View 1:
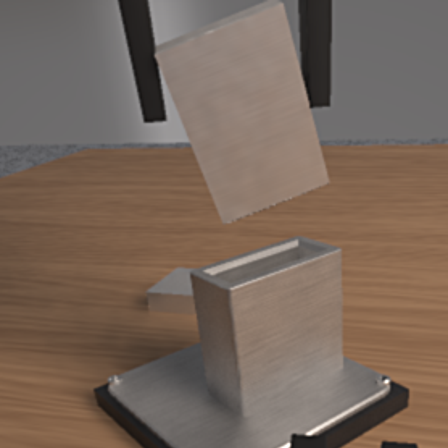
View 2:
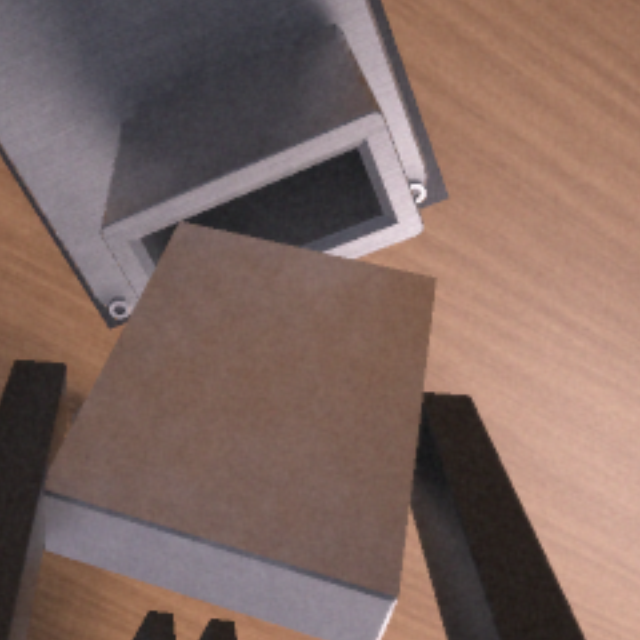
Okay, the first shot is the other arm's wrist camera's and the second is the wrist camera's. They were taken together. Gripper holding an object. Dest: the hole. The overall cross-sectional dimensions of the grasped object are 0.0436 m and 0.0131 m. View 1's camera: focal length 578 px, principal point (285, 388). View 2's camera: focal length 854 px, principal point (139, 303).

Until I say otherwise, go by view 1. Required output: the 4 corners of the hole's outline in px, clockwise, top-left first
(209, 270), (297, 241), (322, 249), (232, 280)
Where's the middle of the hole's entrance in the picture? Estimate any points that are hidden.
(267, 259)
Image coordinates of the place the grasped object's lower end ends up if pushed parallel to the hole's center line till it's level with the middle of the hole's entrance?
(277, 255)
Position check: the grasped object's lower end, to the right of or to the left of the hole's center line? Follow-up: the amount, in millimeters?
4.3 mm right
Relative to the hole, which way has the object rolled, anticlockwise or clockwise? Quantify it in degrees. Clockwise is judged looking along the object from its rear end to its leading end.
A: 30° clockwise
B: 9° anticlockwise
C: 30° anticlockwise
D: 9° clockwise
A
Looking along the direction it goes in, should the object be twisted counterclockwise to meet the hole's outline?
Yes.
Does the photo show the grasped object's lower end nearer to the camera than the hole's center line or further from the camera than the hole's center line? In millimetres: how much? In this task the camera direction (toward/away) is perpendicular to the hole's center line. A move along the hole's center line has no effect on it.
4.4 mm further
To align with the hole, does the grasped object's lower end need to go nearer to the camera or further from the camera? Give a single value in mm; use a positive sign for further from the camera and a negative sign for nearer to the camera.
-4.4
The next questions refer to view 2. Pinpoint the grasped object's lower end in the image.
(298, 276)
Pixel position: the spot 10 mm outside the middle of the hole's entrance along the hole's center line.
(263, 256)
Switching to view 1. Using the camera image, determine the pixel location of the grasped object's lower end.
(273, 198)
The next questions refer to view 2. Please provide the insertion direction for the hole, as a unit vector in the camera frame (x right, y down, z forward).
[0.06, -0.55, 0.83]
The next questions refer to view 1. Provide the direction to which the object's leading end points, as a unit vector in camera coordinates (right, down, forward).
[0.29, 0.71, 0.64]
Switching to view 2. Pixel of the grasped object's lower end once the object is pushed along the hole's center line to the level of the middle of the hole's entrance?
(287, 216)
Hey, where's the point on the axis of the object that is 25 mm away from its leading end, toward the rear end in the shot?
(267, 373)
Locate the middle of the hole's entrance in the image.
(260, 231)
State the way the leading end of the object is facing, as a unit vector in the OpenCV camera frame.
[0.32, -0.61, 0.72]
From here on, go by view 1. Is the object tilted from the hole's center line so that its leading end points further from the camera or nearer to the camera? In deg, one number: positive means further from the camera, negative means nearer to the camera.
10
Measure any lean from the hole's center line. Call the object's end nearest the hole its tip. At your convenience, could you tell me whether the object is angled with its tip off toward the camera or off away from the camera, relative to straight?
Away
